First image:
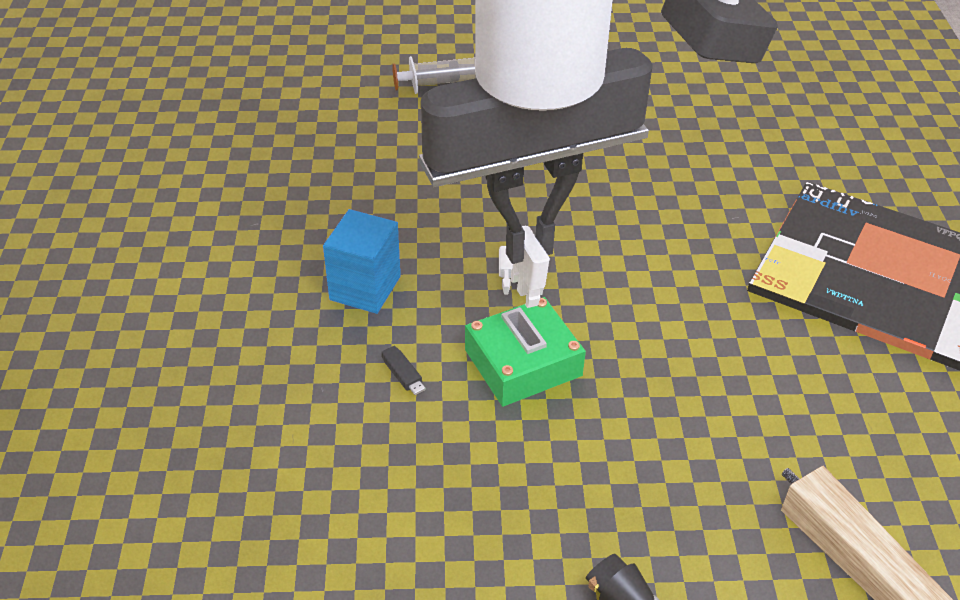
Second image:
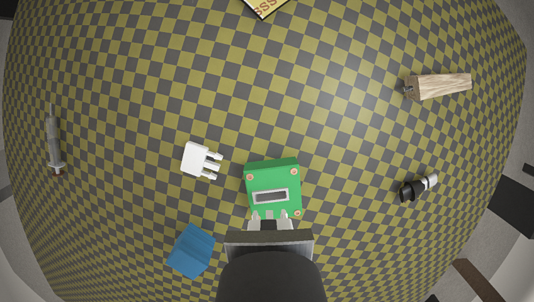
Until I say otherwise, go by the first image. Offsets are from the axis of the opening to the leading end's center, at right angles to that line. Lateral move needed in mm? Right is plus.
1.1 mm
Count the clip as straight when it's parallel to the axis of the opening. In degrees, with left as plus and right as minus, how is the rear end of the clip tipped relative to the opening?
-3.5°
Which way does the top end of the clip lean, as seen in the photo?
Right
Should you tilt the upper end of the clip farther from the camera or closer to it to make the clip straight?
closer
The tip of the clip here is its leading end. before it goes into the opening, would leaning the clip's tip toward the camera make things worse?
yes
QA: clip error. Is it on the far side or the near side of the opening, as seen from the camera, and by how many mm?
Far side, 1.9 mm
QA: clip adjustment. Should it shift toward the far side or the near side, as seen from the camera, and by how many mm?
Near side, 1.9 mm
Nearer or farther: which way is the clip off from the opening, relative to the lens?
Farther
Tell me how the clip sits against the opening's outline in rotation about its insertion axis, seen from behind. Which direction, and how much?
Clockwise, 4.9 degrees
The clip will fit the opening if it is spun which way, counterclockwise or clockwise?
counterclockwise
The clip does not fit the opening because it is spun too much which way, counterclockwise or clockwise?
clockwise
